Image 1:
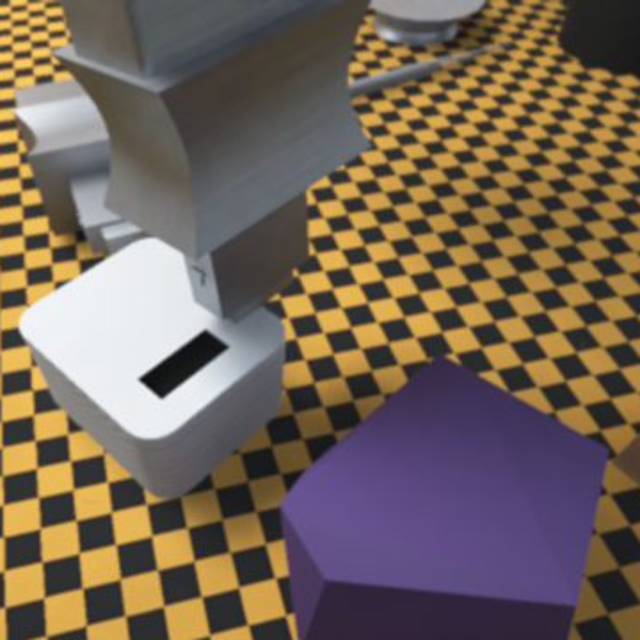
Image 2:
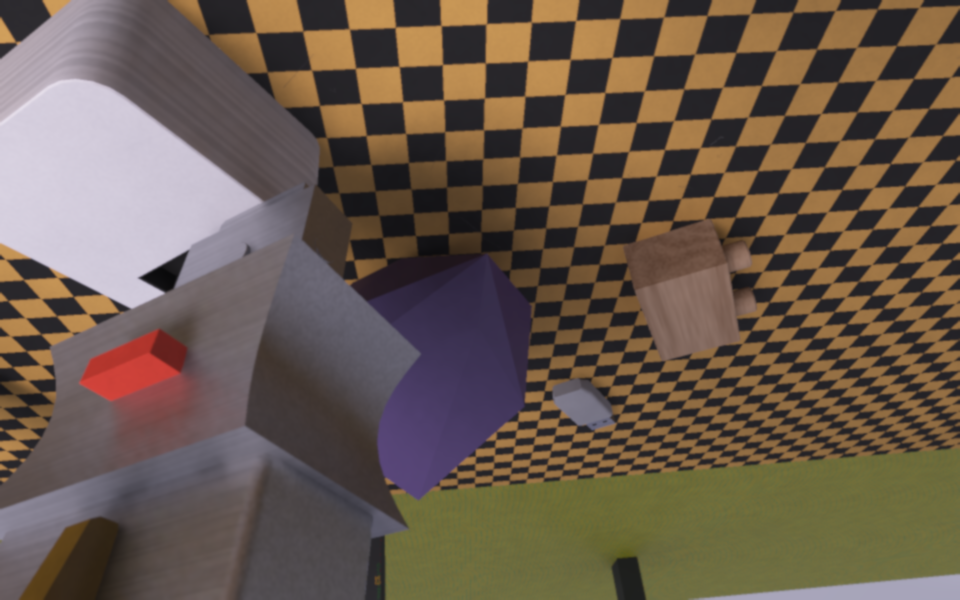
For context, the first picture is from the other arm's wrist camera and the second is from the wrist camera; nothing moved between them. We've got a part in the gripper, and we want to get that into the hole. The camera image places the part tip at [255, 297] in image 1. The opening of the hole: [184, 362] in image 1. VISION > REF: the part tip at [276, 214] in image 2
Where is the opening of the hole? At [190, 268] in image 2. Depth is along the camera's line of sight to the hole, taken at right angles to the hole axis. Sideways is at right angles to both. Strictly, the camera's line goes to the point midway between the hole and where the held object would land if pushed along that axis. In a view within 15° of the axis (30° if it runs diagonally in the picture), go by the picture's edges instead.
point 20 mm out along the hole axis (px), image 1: [176, 308]
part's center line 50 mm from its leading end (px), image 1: [230, 116]
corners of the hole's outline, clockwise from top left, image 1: [138, 379], [205, 329], [228, 347], [161, 398]
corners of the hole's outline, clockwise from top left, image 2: [139, 278], [211, 238], [242, 259], [172, 295]
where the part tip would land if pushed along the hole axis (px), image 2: [277, 211]
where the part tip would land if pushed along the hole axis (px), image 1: [255, 299]
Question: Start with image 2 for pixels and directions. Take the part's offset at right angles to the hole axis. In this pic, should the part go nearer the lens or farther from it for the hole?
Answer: Farther
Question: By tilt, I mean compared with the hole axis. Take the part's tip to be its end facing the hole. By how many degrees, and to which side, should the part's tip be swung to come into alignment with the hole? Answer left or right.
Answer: 7 degrees, left
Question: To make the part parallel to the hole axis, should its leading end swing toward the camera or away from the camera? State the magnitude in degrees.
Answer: toward, 4°
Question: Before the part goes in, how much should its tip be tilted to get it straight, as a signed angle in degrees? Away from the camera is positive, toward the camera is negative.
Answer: -4°
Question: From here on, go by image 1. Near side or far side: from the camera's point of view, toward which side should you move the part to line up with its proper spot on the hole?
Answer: Near side
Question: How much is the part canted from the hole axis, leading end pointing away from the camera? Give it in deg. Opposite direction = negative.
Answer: -5
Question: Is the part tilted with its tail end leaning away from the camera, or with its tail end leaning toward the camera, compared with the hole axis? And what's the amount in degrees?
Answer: away, 5°
